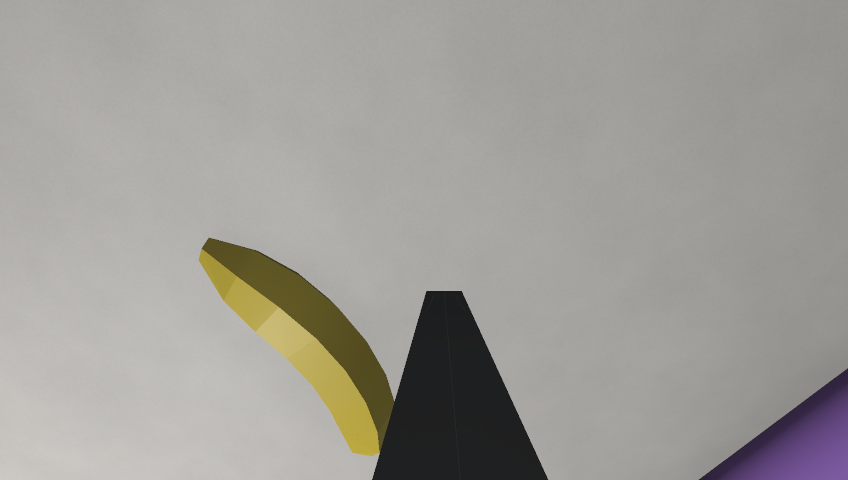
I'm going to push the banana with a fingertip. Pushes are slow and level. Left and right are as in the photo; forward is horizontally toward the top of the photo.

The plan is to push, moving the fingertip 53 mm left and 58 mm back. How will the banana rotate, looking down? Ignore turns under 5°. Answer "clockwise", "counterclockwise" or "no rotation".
clockwise

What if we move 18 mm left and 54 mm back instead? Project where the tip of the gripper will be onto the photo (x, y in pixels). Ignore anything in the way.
(396, 408)
